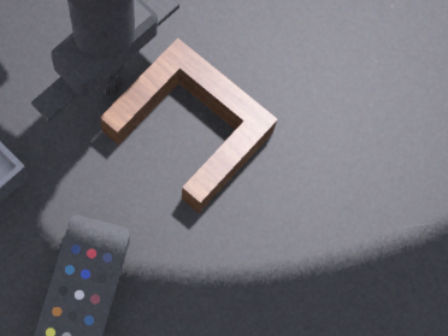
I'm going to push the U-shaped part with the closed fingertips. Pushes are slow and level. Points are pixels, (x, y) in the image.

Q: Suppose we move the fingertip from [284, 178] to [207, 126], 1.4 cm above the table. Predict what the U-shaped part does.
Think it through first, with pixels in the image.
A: In the image, it goes mostly left.
The center of mass is at [196, 116].
The push's line passes through the center of mass.
Pushing left, through the center of mass, slides it with almost no turn.
Answer: It slides along with almost no turn.
